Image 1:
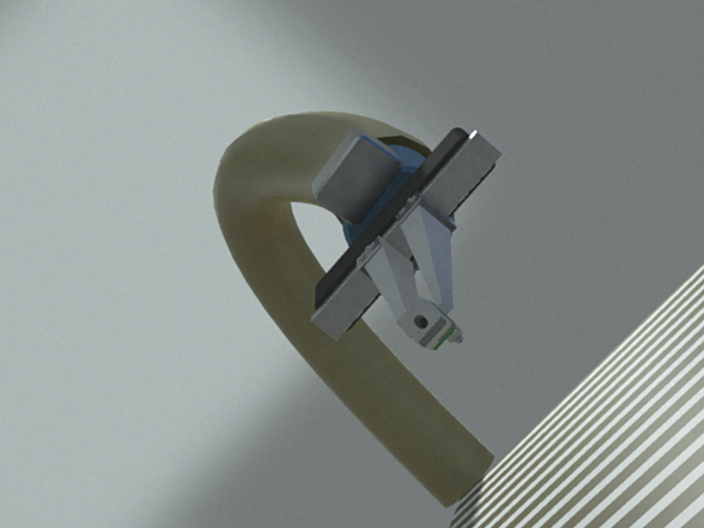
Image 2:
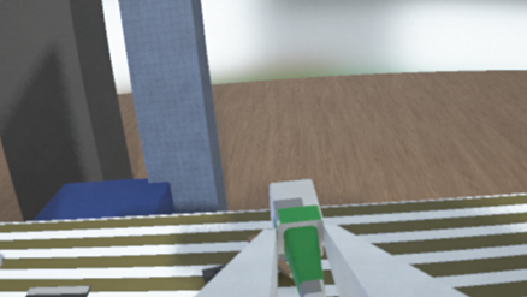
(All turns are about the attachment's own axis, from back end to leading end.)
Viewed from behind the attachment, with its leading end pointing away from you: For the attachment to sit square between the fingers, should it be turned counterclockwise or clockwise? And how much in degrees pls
Counterclockwise, 2°
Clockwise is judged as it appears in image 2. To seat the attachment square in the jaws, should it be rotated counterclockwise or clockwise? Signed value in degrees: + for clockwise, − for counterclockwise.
-2
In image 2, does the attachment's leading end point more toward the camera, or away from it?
Away
